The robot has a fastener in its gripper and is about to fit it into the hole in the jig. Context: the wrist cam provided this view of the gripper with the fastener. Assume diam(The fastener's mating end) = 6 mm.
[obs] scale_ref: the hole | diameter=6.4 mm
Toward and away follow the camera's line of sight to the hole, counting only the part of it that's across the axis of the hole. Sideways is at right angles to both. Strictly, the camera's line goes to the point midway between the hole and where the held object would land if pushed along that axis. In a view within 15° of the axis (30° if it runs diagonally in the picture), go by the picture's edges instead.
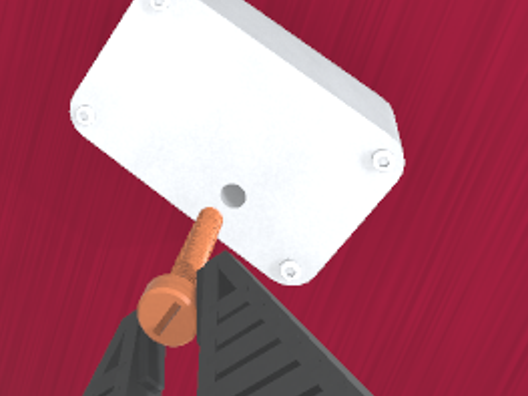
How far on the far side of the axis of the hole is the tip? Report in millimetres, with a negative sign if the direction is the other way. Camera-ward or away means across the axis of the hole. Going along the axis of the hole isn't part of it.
3
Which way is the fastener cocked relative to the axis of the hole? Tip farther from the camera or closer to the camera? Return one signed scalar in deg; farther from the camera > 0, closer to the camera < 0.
0.0
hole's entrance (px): (233, 195)
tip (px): (210, 218)
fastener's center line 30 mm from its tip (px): (177, 294)
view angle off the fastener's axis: 30.0°
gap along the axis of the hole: 9 mm
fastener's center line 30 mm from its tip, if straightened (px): (177, 294)
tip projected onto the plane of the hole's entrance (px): (218, 200)
